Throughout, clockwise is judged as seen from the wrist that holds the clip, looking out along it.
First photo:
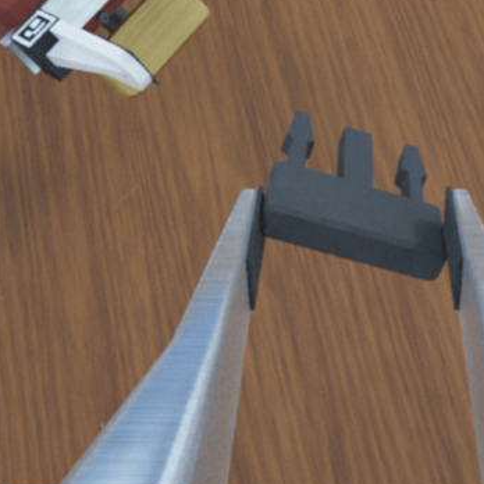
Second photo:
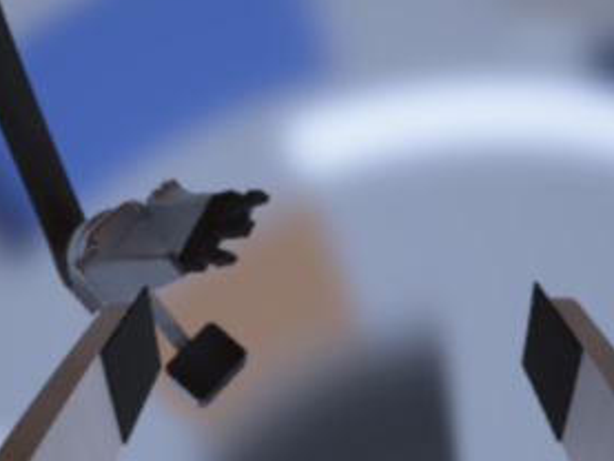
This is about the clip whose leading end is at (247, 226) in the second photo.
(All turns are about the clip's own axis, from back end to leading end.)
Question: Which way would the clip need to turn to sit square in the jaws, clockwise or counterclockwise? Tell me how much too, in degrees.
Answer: Counterclockwise, 19°
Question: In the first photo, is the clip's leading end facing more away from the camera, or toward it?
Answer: Away
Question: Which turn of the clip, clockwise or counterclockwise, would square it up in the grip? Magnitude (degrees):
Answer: Counterclockwise, 19°
